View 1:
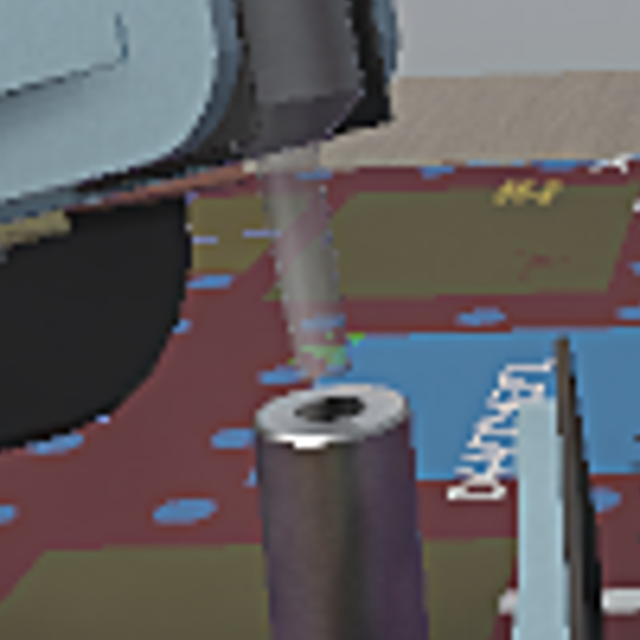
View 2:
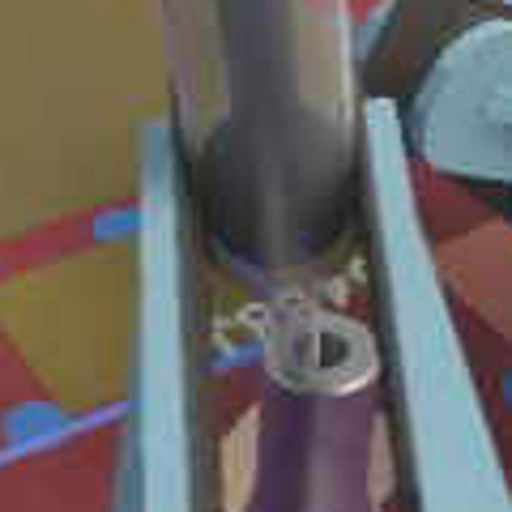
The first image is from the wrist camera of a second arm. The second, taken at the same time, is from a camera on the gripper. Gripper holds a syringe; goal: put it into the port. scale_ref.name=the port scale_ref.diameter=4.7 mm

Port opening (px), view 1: (331, 409)
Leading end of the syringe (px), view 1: (326, 376)
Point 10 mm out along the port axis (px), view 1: (318, 260)
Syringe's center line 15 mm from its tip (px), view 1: (286, 152)
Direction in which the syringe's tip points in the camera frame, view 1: [0.19, 0.98, -0.06]
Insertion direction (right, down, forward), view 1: [0.05, 0.98, 0.18]
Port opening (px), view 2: (320, 349)
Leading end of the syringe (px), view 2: (299, 357)
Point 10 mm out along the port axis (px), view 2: (326, 260)
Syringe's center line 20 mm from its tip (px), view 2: (280, 218)
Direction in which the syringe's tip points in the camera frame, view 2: [0.06, 0.74, 0.67]
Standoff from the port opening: 1.3 mm
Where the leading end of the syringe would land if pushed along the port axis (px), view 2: (298, 368)
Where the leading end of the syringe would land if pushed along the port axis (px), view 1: (327, 394)
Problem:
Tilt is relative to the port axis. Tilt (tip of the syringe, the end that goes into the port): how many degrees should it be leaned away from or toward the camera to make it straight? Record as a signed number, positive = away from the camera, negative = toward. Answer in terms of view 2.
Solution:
-15°
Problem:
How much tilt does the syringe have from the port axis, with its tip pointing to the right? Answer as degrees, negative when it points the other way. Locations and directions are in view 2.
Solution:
5
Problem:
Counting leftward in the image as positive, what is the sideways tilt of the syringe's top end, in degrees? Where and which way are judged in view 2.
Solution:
5°
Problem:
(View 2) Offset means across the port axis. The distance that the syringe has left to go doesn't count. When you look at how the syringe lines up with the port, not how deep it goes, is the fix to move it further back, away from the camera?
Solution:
Yes
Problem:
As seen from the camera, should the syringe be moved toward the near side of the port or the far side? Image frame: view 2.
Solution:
far
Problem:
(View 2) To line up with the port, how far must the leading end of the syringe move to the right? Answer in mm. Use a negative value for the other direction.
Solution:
1.7
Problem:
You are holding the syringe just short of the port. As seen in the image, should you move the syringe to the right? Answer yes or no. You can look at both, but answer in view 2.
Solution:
Yes
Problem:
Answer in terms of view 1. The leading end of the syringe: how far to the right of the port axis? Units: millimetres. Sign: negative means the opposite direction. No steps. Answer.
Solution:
-0.2
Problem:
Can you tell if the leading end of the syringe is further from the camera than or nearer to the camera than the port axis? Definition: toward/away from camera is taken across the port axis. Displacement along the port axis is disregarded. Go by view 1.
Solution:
Further
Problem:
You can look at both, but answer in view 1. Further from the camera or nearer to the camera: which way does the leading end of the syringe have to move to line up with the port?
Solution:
Nearer
